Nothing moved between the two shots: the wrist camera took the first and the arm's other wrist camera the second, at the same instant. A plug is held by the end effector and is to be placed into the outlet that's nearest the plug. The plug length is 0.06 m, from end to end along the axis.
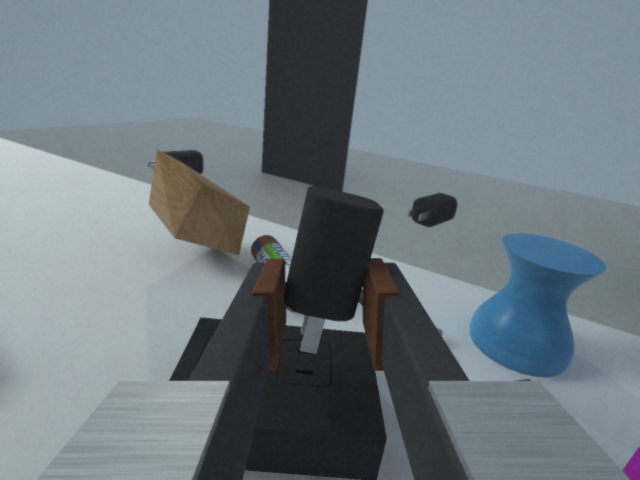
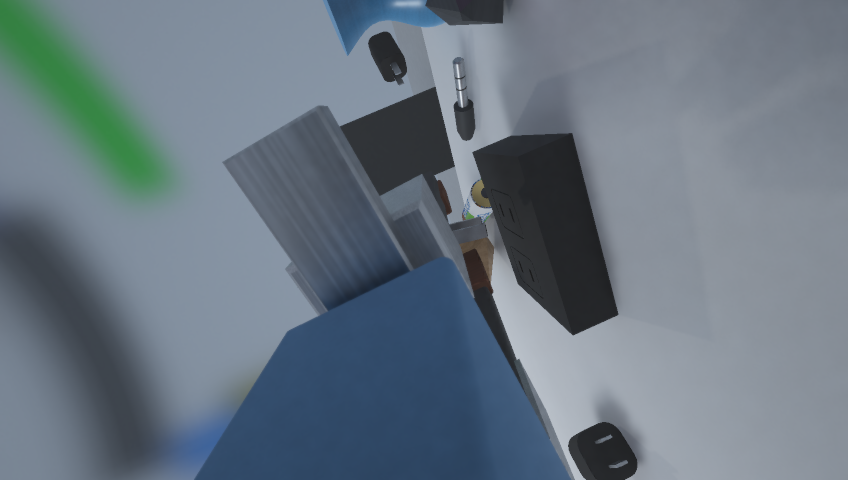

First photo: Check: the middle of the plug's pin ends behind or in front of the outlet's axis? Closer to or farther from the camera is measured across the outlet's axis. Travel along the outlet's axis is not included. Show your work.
The first photo: tip at (307, 343), outlet at (305, 361)
The second photo: tip at (484, 226), outlet at (506, 212)
Let g be the gap along the axis, d the offset away from the first photo's camera, and s the offset to the right in the first photo
s ≈ 0.2 mm
In the first photo it looks 6.8 mm out along the axis: 0.76 g + 0.66 d = 6.8
In the second photo it looks 11.6 mm out along the axis: 0.96 g + 0.25 d - 0.1 s = 11.6
Solving: g = 13.5 mm, d = -5.2 mm
Final answer: In front
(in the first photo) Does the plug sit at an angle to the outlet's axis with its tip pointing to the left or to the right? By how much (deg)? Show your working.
Tip at (307, 343)
50 mm back along its center line: (338, 222)
If it were straight, that would be at (321, 226)
The difference has a component of 17.1 px to the right
At about 2.83 px/mm, that's 17.1 / 2.83 = 6.0 mm
Its tail end leans asin(6.0 / 50) = 7° that way, so its tip points to the left
Final answer: Left, 7°
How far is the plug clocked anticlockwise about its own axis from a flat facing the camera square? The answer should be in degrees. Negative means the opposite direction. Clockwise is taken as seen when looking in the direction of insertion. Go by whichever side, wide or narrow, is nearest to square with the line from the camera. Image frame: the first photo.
+7
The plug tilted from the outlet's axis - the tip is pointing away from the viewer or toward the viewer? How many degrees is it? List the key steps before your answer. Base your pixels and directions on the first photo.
If it were straight, the plug would be seen about 52° from end-on
It's seen about 61° from end-on
Its tail end leans 61 - 52 = 9° away from the viewer, so its tip points toward the viewer
Final answer: Toward, 9°
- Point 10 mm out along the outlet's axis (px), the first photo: (307, 342)
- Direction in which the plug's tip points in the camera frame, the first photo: [-0.23, 0.94, 0.25]
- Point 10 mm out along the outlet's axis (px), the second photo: (487, 221)
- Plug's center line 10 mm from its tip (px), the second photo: (463, 231)
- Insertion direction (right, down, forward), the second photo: [0.92, -0.40, 0.04]
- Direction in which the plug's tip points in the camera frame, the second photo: [0.97, -0.24, -0.07]
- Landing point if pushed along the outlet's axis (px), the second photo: (510, 214)
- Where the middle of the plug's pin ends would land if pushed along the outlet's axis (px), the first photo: (304, 369)
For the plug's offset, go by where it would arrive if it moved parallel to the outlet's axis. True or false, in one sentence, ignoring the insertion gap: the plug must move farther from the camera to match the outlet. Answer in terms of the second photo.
True, it must move farther from the camera.
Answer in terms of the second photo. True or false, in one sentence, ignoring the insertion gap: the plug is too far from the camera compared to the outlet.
False, it is not too far from the camera.
